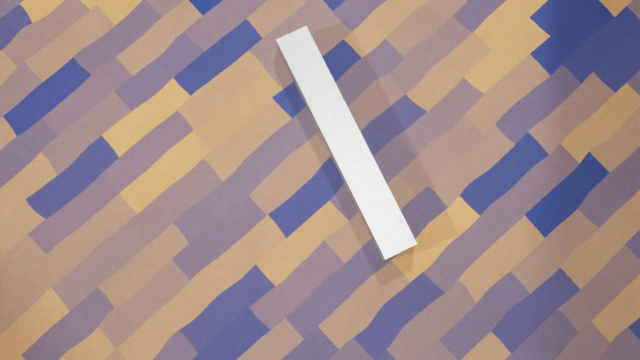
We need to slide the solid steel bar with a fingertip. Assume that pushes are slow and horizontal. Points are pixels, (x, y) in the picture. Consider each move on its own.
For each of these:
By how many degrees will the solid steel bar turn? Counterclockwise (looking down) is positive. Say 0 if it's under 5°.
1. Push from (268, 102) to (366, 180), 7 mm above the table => 7
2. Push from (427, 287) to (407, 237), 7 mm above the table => 0
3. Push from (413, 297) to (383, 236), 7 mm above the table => 0
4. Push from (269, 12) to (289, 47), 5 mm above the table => 0
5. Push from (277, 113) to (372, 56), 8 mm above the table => -42
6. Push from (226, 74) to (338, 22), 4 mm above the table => -31
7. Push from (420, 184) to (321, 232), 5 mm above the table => -40
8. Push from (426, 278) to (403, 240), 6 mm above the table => 0
